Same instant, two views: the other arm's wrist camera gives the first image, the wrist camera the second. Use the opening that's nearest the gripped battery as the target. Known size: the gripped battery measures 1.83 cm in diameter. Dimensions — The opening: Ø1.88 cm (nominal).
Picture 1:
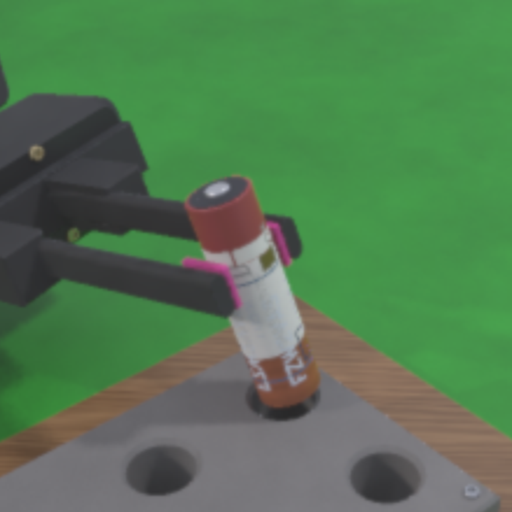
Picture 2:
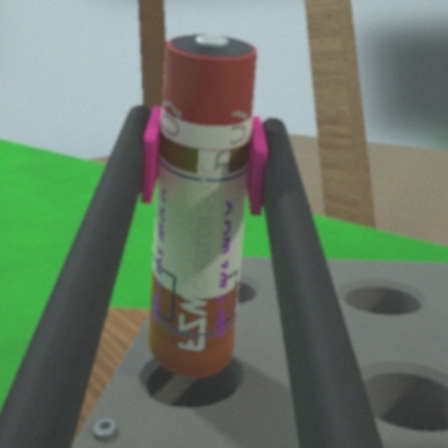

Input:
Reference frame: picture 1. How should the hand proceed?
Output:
Tilt the gripped battery's rear end 17° right and 4° closer to the camera, pivoting on its tip. Move the gripped battery 0.2 cm left and 0.2 cm farther from the camera. Then guide it straight in.
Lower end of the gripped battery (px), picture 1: (290, 386)
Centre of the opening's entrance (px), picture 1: (283, 395)
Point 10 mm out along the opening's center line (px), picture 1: (283, 368)
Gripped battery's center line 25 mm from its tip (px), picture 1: (264, 316)
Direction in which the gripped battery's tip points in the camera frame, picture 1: [0.26, 0.87, 0.41]
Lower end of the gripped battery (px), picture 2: (190, 342)
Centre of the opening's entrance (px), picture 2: (191, 374)
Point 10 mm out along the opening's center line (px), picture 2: (188, 321)
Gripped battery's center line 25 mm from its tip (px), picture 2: (198, 232)
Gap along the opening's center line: 0.5 cm
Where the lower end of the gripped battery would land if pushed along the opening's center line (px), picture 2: (192, 366)
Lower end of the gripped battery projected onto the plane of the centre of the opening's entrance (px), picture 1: (290, 399)

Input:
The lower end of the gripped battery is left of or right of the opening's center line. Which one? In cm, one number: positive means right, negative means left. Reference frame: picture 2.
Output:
0.0

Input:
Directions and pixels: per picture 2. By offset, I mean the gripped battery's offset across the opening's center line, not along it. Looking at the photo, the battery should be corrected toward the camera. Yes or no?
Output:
Yes

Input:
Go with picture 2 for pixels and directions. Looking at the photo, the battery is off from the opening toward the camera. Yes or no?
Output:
No
